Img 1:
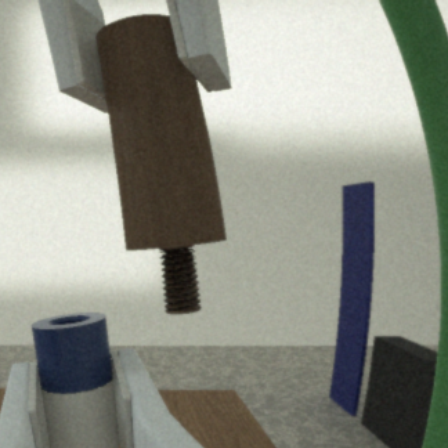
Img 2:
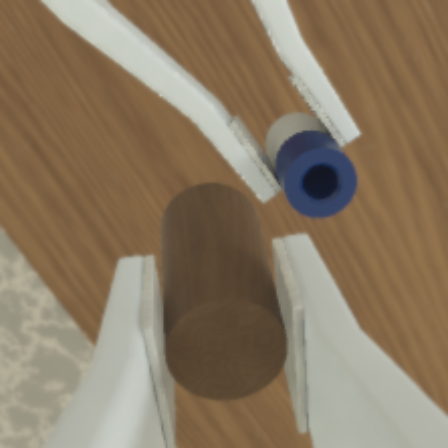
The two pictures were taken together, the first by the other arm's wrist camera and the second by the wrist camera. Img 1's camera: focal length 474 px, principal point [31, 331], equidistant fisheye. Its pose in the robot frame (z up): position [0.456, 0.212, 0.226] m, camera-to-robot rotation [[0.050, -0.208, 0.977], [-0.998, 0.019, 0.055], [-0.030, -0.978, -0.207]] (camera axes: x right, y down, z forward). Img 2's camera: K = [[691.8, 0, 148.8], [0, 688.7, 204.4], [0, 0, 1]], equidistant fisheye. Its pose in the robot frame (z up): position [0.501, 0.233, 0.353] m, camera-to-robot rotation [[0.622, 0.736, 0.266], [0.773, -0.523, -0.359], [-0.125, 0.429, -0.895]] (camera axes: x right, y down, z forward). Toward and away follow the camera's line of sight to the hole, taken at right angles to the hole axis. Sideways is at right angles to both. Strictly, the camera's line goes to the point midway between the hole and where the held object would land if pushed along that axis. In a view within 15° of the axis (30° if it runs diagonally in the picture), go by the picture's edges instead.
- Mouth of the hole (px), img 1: [68, 320]
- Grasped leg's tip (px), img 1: [183, 310]
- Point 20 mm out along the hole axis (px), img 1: [56, 233]
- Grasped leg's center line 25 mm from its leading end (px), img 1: [168, 190]
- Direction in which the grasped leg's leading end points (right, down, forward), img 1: [0.15, 0.97, 0.19]
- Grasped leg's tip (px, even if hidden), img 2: [206, 205]
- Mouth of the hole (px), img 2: [321, 183]
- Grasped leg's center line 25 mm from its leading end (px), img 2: [213, 252]
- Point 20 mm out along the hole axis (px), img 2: [341, 217]
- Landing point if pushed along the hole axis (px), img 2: [206, 203]
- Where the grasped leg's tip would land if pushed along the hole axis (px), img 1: [183, 314]

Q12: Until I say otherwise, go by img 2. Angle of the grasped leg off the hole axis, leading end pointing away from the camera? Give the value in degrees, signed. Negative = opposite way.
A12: 0

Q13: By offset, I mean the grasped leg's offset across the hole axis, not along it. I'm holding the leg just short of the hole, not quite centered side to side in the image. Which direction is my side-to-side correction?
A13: Rightward.

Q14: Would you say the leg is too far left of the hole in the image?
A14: Yes
